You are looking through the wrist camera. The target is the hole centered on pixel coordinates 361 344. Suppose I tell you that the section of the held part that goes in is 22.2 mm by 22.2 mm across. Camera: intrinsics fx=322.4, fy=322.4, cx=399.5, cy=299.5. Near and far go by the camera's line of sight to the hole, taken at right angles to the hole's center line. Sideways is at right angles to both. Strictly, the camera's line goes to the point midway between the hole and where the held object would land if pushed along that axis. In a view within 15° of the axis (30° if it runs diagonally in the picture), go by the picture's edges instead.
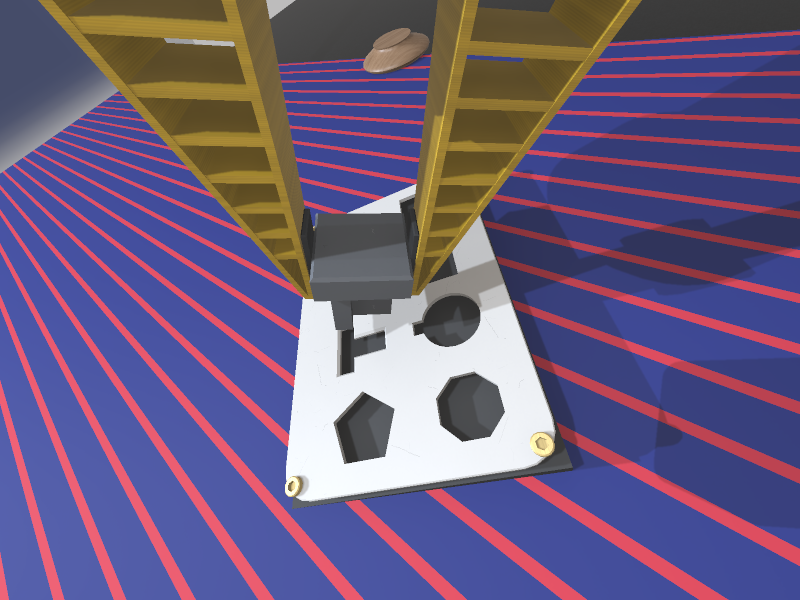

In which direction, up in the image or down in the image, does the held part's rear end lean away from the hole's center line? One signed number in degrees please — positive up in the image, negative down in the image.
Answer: 22
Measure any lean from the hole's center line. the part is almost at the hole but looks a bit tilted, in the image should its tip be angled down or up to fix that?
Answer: its tip should be angled up.
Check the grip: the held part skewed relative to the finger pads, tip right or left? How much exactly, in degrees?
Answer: 0°
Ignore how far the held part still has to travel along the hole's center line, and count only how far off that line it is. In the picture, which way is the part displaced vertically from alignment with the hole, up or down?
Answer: Up
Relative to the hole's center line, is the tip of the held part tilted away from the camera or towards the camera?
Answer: away
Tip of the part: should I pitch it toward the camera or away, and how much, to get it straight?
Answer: Toward, 17°
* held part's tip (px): (363, 305)
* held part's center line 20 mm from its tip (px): (362, 274)
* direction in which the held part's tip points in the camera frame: [-0.07, 0.59, 0.81]
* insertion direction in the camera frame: [0.39, 0.50, 0.77]
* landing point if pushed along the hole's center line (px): (379, 322)
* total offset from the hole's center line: 12.8 mm
